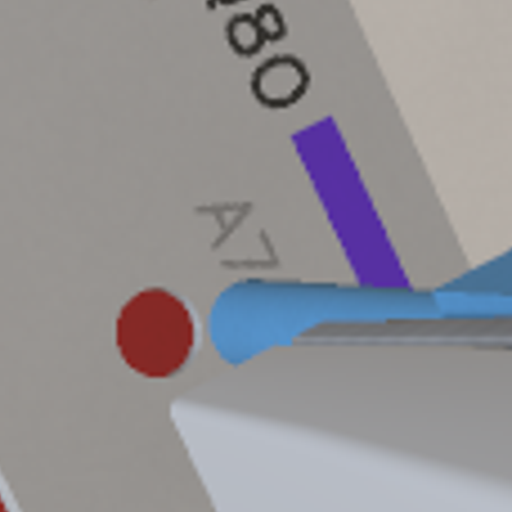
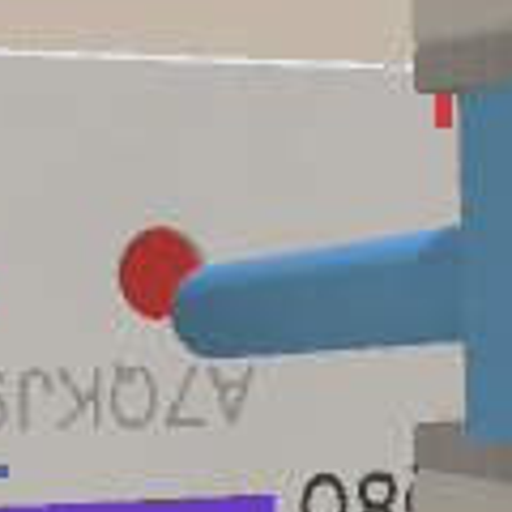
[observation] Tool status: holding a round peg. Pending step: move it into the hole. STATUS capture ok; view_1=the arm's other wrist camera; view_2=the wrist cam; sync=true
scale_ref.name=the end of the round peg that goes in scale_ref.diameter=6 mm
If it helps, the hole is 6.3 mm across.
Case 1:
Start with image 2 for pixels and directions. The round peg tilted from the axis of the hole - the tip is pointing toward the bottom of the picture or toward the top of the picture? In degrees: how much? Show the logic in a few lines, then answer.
Tip at (214, 311)
30 mm back along its center line: (403, 290)
If it were straight, that would be at (426, 321)
The difference has a component of 31.1 px toward the top of the picture
At about 18.53 px/mm, that's 31.1 / 18.53 = 1.7 mm
Its back end leans asin(1.7 / 30) = 3° that way, so its tip points toward the bottom of the picture
So: Down, 3°
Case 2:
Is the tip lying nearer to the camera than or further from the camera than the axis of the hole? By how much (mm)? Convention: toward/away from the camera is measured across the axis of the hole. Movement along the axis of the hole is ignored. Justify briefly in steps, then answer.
Image 2: tip at (214, 311), hole at (162, 273)
Image 1: tip at (252, 324), hole at (159, 332)
Let g be the gap along the axis, d the offset away from image 2's camera, and s the offset downward in image 2
s ≈ 2.4 mm
In image 2 it looks 3.3 mm out along the axis: 0.36 g + 0.93 d - 0.02 s = 3.3
In image 1 it looks 6.1 mm out along the axis: 0.33 g - 0.32 d + 0.89 s = 6.1
Solving: g = 11.3 mm, d = -0.8 mm
So: Nearer, 0.8 mm
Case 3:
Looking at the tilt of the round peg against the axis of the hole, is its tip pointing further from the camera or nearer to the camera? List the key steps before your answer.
Tip at (214, 311)
30 mm back along its center line: (403, 290)
If it were straight, that would be at (426, 321)
The difference has a component of 23.2 px nearer to the camera
At about 16.61 px/mm, that's 23.2 / 16.61 = 1.4 mm
Its back end leans asin(1.4 / 30) = 3° that way, so its tip points further from the camera
So: Further
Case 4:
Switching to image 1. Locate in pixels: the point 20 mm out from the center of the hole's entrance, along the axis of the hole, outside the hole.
(264, 324)
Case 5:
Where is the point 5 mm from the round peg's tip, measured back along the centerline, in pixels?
(278, 327)
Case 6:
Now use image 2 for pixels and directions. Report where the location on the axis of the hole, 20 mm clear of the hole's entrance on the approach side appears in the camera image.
(281, 275)
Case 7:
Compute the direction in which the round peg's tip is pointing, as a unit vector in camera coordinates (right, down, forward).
[-0.45, 0.06, 0.89]
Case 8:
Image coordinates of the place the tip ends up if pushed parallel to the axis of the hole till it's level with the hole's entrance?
(150, 308)
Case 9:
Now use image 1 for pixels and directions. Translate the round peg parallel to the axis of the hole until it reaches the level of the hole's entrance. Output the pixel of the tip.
(193, 329)
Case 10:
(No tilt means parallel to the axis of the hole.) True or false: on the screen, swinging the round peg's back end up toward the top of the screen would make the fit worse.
False
